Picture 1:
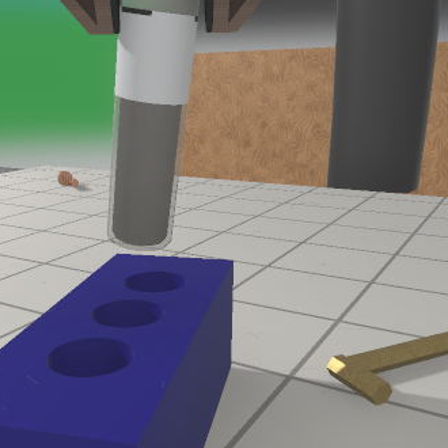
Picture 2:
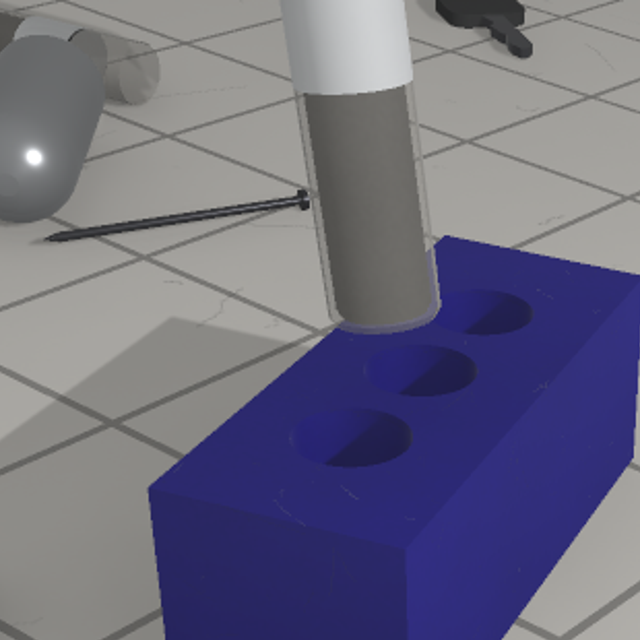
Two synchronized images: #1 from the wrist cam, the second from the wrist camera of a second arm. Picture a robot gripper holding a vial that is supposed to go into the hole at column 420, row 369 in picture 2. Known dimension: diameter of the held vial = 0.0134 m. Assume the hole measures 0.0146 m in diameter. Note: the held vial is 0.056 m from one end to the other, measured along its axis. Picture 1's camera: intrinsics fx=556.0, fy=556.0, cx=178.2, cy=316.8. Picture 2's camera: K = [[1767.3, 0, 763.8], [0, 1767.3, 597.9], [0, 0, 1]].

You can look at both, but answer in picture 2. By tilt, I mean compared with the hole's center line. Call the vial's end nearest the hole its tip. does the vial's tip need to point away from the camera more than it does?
yes

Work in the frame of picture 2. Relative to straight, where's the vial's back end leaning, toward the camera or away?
It's leaning away from the camera.

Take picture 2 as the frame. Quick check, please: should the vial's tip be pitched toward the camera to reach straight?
No

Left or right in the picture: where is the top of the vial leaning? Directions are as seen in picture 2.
Left

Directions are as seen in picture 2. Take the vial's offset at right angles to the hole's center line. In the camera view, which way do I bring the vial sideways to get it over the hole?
To the right

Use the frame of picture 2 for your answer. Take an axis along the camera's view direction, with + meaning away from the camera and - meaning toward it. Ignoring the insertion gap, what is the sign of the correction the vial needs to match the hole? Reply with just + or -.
+
